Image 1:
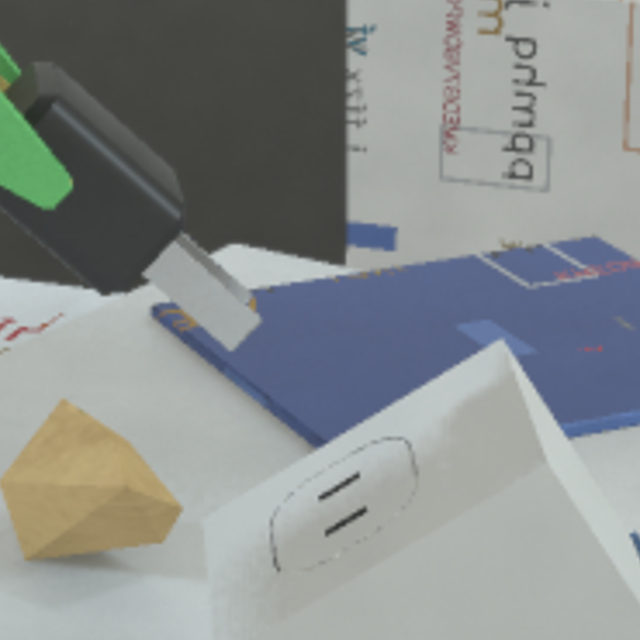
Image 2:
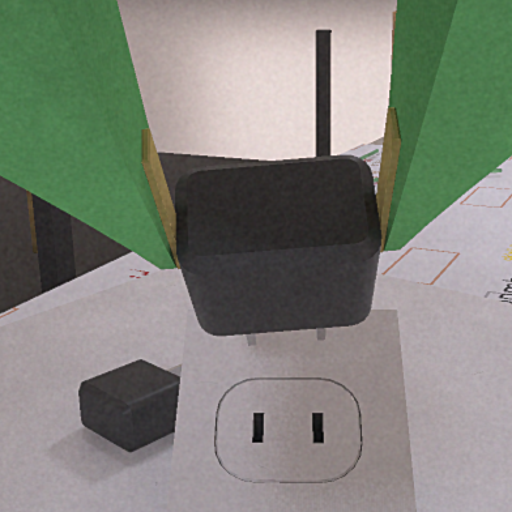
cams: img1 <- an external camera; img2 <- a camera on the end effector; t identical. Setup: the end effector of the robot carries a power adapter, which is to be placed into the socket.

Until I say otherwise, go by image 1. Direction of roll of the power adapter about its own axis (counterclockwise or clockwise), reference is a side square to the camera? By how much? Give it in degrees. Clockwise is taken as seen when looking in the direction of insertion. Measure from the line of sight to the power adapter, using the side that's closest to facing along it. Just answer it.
clockwise, 8 deg
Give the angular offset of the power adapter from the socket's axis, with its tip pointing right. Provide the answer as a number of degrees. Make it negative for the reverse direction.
14
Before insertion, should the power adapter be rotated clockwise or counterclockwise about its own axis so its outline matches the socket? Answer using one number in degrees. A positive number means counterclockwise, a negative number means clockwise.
-5
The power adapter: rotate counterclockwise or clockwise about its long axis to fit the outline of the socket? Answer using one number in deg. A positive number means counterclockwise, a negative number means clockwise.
-5
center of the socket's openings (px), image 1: (342, 503)
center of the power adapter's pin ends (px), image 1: (242, 322)
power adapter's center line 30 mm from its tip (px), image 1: (86, 186)
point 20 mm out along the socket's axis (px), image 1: (270, 399)
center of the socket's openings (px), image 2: (288, 427)
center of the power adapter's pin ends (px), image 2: (285, 327)
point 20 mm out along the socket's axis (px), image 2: (286, 377)
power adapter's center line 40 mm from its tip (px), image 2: (277, 224)
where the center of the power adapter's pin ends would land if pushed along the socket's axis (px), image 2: (288, 414)
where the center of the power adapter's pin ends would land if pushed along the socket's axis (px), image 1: (360, 493)
